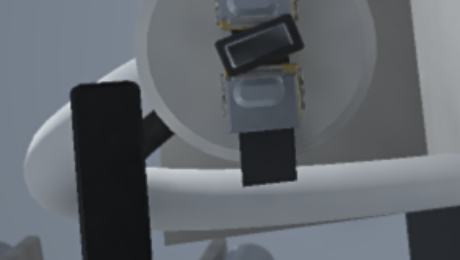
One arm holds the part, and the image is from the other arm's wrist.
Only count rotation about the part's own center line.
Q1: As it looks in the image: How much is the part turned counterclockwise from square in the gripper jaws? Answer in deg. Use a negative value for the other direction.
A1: 19
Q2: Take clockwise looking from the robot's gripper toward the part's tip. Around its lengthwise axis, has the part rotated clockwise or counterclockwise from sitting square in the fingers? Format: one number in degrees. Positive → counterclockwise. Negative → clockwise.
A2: -19
